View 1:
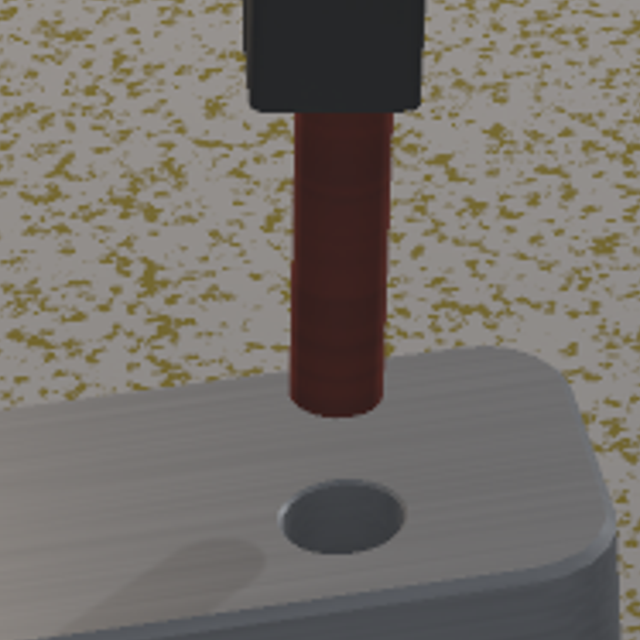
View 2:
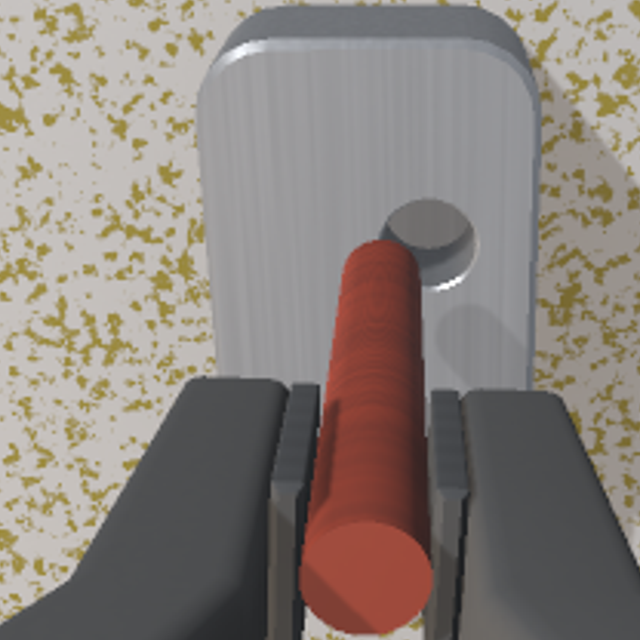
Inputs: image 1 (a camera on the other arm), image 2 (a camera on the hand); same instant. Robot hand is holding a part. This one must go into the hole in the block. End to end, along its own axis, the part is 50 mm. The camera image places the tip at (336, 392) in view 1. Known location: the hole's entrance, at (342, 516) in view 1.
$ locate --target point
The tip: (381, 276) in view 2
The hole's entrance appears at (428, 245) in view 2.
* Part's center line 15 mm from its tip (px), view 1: (340, 235)
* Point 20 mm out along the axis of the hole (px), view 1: (325, 310)
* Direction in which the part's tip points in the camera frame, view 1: [-0.07, 0.83, 0.55]
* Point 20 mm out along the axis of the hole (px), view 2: (430, 336)
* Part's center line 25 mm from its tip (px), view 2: (375, 387)
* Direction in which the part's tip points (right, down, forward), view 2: [-0.03, -0.30, 0.95]
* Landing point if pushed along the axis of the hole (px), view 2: (384, 239)
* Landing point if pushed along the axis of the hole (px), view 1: (343, 483)

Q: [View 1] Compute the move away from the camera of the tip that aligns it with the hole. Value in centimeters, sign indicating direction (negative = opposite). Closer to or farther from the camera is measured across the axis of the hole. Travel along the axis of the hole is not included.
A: -0.47

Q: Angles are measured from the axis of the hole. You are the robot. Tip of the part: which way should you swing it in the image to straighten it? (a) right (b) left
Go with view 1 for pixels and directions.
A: a

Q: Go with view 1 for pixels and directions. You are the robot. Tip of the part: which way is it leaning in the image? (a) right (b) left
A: b
